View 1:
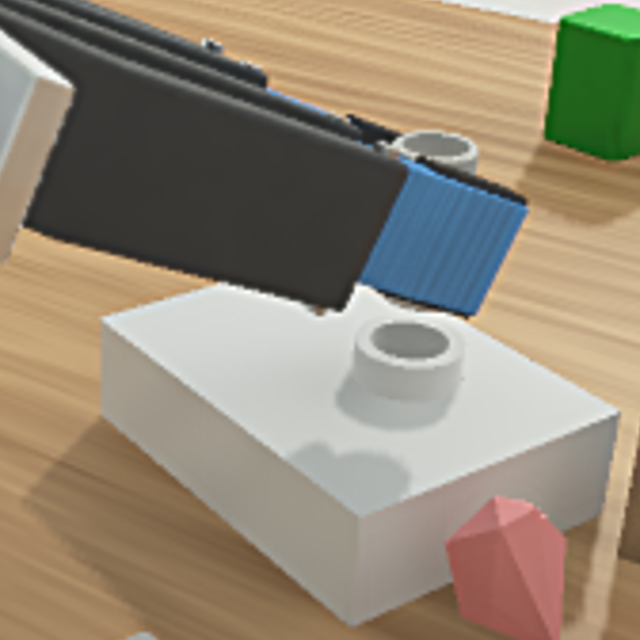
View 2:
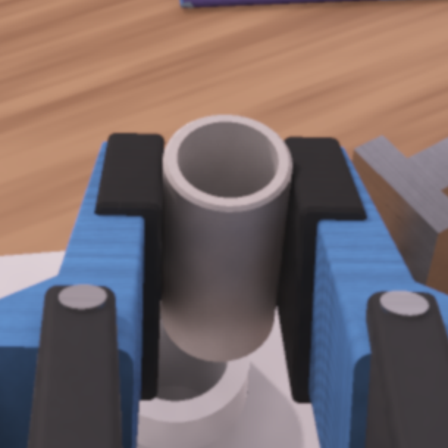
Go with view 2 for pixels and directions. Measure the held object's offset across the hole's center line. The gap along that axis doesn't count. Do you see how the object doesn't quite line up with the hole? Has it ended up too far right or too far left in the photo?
It's ended up too far right.
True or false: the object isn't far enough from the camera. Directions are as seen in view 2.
True
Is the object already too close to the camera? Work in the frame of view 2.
Yes
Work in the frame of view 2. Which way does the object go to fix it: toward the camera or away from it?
Away from the camera, 2.6 mm.
